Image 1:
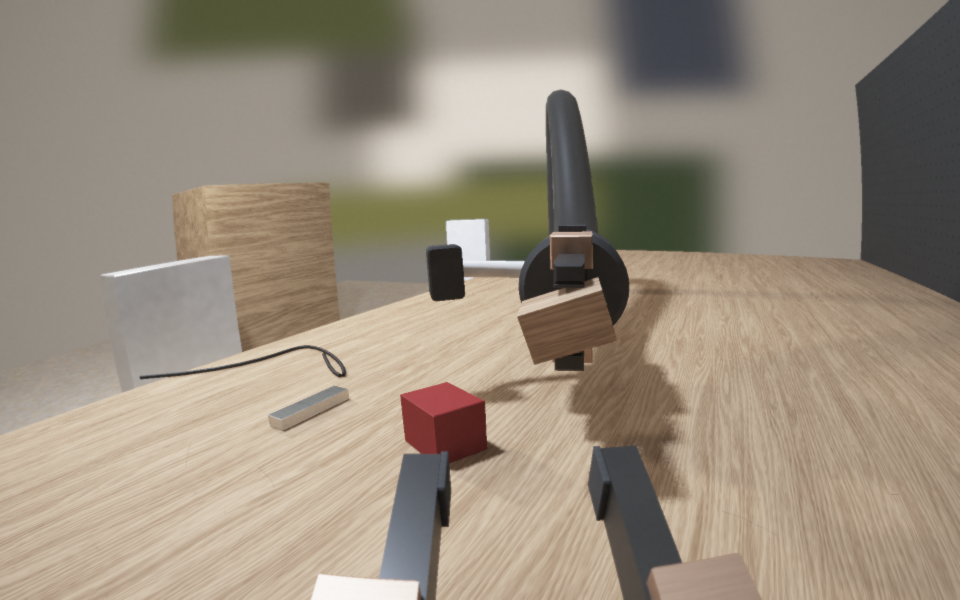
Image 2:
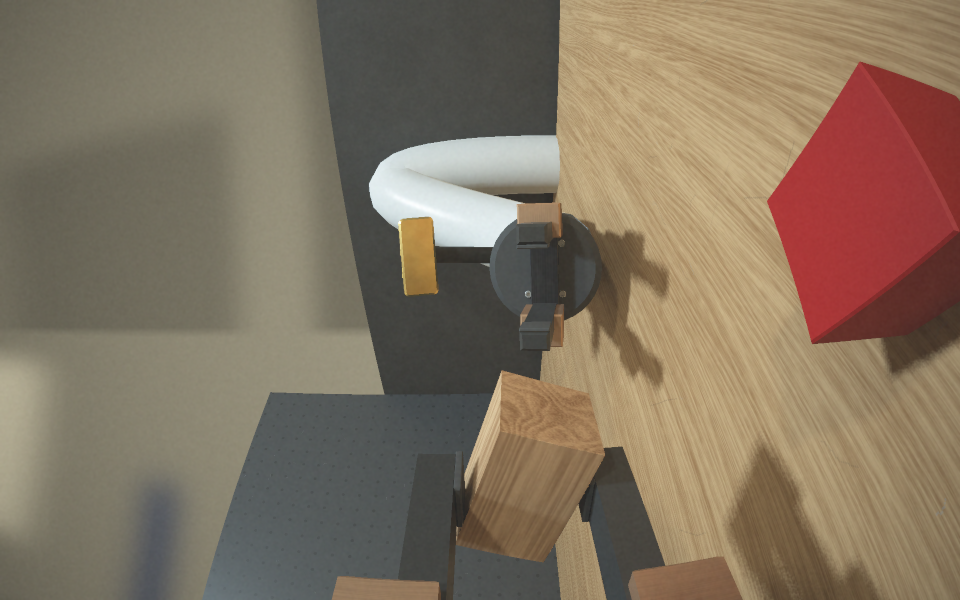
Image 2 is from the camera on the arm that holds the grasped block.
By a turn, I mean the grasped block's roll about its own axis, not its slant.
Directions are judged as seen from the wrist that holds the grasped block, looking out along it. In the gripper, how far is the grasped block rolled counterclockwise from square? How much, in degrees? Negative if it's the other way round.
-17
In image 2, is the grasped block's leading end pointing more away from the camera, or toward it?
Away
